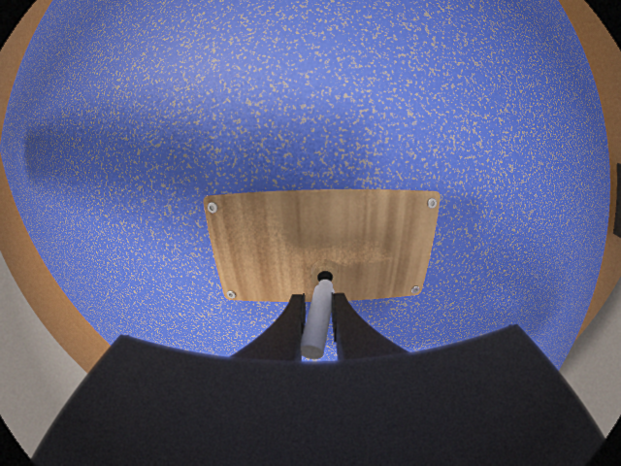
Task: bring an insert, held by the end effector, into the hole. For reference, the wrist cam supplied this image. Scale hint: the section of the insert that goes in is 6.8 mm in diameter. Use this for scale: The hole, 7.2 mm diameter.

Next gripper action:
Swing the insert's back end 10 degrees to the right, pivoting on its leading end. Move the insert 2 mm toward the viewer. Then slide it straight in.
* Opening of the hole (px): (325, 277)
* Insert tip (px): (325, 285)
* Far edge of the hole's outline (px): (325, 283)
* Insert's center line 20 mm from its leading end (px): (319, 315)
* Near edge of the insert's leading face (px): (325, 279)
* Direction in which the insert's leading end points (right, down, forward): [0.18, -0.41, 0.89]
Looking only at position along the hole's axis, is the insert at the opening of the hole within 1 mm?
No
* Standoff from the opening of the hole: 4 mm
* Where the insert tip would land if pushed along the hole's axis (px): (325, 280)
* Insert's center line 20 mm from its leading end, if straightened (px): (327, 314)
